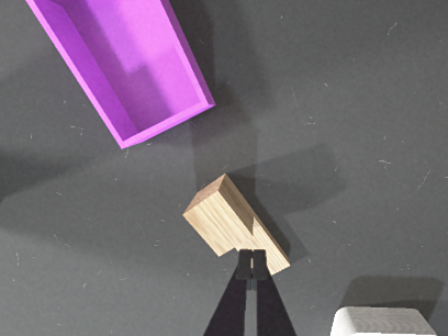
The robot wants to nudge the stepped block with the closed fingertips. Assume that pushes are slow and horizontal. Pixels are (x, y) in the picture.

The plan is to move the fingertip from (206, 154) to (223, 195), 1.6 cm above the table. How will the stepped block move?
It slides along with almost no turn.
